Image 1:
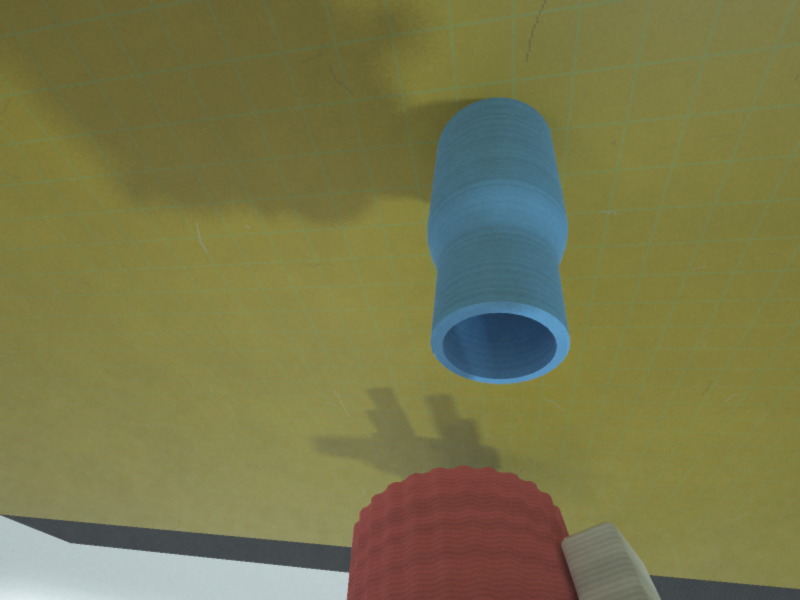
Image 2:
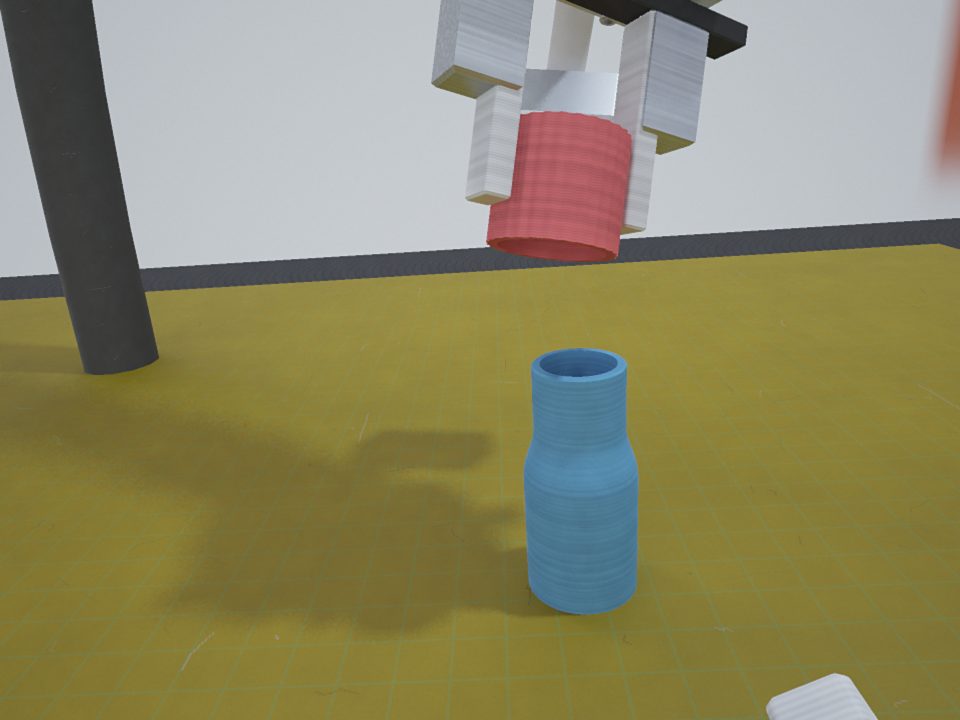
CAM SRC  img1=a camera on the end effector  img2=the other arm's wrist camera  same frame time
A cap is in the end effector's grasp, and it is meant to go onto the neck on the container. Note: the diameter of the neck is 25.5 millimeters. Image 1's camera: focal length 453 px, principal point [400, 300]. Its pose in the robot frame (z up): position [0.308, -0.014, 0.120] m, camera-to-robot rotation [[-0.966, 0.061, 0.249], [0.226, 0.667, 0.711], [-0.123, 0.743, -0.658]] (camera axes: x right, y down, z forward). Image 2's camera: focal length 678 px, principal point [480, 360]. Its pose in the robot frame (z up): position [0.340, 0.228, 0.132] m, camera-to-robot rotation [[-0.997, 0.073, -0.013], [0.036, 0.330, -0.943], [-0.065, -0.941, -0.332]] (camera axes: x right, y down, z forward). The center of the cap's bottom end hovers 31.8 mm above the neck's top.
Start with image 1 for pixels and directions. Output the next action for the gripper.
Tilt the cap's rear end 9.1° left and 19.6° to the far side, pivoting on its leading end. Shift the cap 0.0065 m right and 0.0062 m to the near side. Then guide it straight on.
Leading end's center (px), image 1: [457, 539]
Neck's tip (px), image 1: [498, 348]
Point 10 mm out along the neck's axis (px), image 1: [499, 396]
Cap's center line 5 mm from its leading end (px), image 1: [461, 572]
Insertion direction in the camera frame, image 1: [0.12, -0.74, 0.66]
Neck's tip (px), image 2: [578, 362]
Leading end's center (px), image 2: [551, 250]
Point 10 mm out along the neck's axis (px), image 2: [577, 327]
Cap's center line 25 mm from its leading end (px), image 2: [563, 148]
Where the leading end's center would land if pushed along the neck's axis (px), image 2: [554, 371]
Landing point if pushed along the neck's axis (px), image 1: [463, 366]
